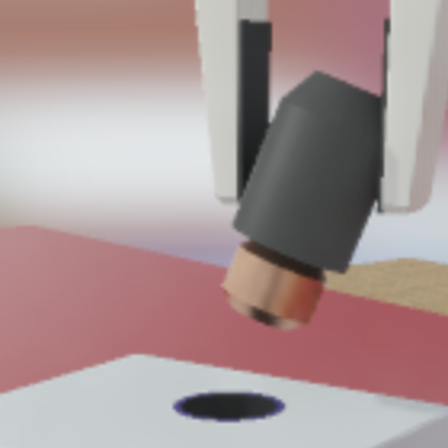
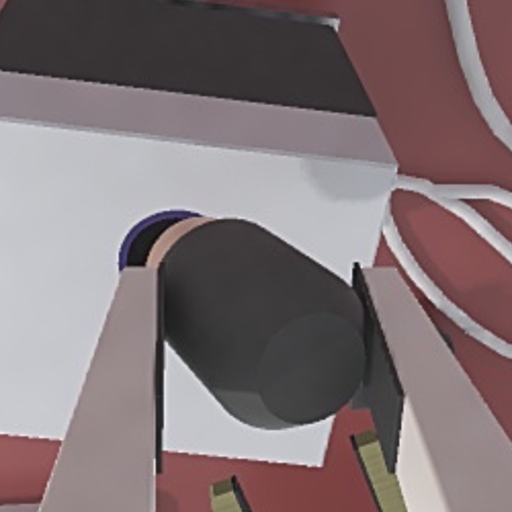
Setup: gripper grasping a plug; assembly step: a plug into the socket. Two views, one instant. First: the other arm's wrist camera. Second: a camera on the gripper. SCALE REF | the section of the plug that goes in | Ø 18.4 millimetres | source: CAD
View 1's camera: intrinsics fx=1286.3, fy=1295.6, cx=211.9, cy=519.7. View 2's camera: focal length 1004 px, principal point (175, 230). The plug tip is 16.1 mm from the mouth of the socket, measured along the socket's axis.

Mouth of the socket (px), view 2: (176, 262)
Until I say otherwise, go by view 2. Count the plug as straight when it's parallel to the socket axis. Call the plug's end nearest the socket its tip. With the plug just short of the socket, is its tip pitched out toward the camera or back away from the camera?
Back away from the camera
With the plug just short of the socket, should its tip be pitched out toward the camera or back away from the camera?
Out toward the camera
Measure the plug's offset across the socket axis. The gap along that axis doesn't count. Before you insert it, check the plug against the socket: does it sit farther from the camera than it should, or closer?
Closer
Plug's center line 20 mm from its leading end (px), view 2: (237, 303)
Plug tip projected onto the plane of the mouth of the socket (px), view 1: (260, 397)
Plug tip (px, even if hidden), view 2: (192, 264)
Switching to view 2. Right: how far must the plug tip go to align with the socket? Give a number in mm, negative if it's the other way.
-2.8
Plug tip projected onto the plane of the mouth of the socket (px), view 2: (191, 222)
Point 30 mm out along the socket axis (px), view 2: (177, 353)
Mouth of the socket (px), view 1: (229, 405)
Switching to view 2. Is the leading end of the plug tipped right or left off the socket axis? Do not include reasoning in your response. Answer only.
Left
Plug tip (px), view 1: (261, 316)
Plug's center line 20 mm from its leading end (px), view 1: (301, 218)
